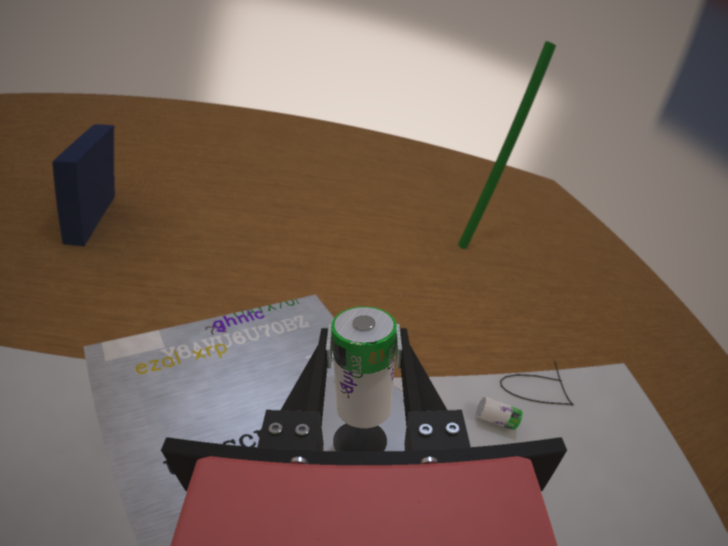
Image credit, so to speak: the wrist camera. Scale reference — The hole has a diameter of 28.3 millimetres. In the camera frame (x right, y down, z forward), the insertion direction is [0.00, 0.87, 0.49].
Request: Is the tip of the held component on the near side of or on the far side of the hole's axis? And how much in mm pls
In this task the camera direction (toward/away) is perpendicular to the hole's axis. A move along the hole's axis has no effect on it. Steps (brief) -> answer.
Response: Tip at (363, 407), hole at (360, 440)
Gap along the axis ≈ 25.9 mm
Pushed straight in, it lands at (363, 439)
Its miss has a component of 0.7 px to the far side
Scale that way ≈ 1.5 px/mm
Offset = 0.7 / 1.5 = 0.5 mm
Final answer: far side, 0.5 mm
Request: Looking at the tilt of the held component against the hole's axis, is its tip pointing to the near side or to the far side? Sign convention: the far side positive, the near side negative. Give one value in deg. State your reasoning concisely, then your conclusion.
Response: If it were straight, the held component would be seen about 42° from end-on
It's seen about 42° from end-on
Its tail end leans 42 - 42 = 0°
Final answer: 0
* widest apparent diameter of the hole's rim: 54 px
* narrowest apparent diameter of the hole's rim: 42 px
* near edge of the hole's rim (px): (360, 462)
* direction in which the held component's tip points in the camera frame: [0.00, 0.87, 0.49]
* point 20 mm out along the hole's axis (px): (359, 416)
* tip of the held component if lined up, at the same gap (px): (359, 408)
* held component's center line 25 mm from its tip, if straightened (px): (363, 369)
